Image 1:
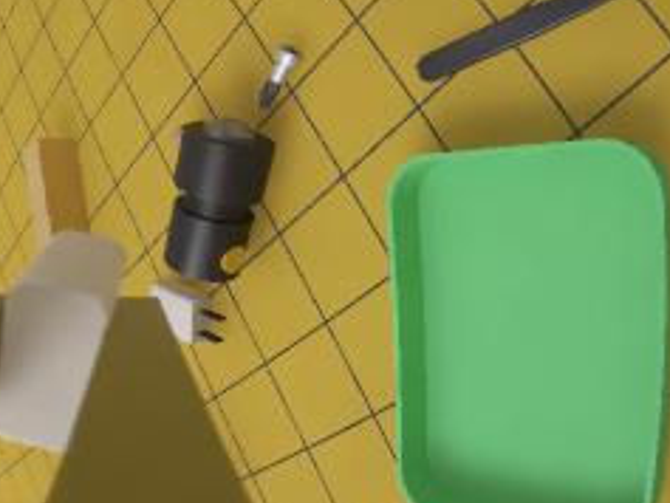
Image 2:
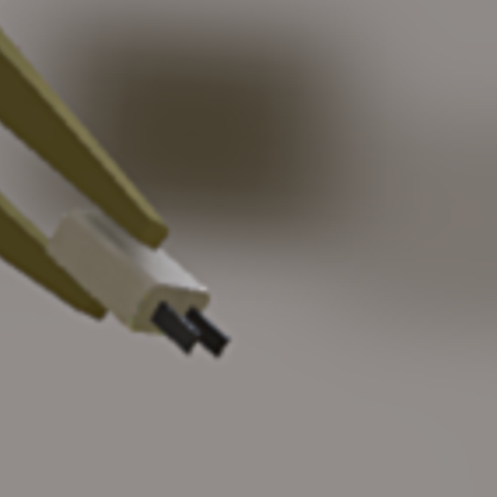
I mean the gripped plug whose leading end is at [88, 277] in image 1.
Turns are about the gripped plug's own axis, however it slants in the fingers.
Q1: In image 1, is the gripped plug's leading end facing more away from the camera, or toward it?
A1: Away
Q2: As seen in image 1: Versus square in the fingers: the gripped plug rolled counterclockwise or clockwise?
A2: Clockwise
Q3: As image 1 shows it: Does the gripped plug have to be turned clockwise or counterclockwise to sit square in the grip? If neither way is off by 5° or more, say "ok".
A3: Counterclockwise
